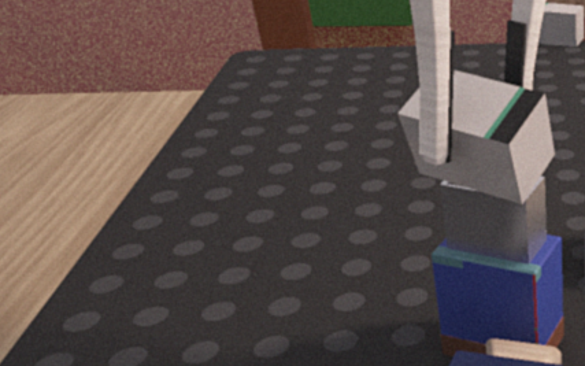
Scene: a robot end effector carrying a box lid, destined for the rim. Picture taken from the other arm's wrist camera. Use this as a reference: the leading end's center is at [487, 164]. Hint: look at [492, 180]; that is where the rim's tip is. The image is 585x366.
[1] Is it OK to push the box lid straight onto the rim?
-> No. Swing the box lid's back end 7° right and 19° farther from the camera, pivoting on its leading end. Roll it 7° counterclockwise, as seen from its back end. Move the box lid 1.1 mm right and 9.2 mm farther from the camera. Then guide it straight on.

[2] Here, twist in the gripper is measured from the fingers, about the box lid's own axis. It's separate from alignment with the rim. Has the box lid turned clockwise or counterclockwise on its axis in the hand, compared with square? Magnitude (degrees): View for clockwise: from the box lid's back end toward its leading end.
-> 10° counterclockwise

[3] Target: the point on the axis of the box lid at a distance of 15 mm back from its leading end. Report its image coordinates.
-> [476, 121]

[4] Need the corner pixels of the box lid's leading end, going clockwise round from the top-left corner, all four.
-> [455, 127], [554, 155], [522, 205], [419, 173]

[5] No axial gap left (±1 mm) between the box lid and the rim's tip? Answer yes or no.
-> no

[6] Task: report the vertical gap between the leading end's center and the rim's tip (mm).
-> 9.7

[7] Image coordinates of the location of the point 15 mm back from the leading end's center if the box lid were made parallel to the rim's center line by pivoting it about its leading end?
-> [483, 110]

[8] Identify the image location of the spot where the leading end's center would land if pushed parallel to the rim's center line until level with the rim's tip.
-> [490, 197]

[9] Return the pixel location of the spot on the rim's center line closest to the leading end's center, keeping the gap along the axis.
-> [490, 148]
